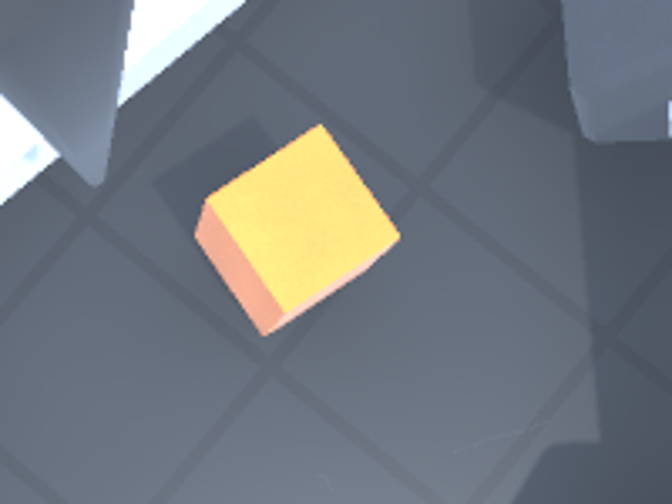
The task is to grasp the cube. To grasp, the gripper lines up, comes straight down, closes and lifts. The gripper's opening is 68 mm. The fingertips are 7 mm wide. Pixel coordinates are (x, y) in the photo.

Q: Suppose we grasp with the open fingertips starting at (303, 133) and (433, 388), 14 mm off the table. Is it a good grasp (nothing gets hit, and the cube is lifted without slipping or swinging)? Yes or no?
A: Yes
